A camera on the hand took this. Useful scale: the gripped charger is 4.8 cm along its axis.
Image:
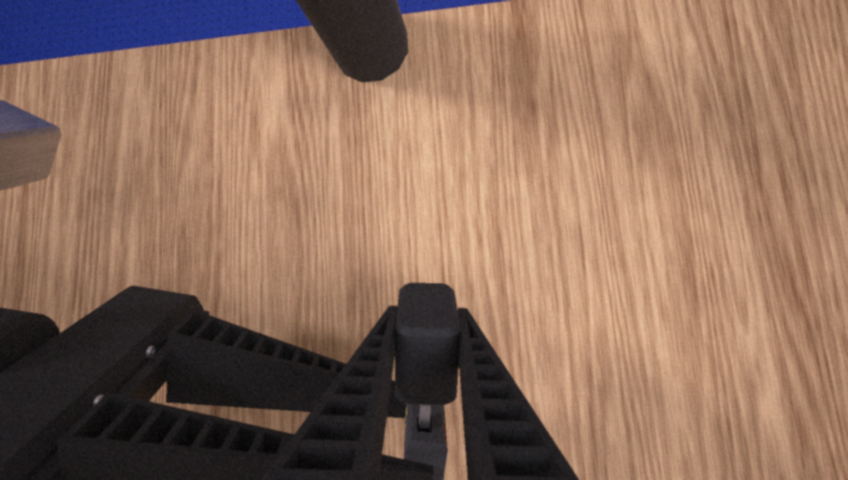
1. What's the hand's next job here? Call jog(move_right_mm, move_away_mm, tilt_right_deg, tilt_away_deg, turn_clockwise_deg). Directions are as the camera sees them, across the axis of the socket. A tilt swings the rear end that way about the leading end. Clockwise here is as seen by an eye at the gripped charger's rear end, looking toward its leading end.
jog(-0.1, 0.0, 4, 0, 0)
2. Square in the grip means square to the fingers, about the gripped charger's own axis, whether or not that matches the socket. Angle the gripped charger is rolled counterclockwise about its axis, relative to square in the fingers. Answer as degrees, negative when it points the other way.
2
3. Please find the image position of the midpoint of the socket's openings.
[423, 406]
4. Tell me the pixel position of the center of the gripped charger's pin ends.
[424, 405]
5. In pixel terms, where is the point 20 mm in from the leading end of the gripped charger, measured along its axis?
[425, 365]
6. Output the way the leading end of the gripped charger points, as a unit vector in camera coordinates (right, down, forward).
[-0.03, 0.95, 0.31]
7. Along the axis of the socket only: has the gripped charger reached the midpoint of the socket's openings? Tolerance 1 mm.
Yes
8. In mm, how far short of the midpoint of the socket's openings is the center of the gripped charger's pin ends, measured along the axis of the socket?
0.7 mm
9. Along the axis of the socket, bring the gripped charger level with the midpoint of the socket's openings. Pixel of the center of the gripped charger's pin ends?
[424, 406]
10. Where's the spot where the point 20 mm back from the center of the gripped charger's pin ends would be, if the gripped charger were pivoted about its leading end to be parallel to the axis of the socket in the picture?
[429, 365]
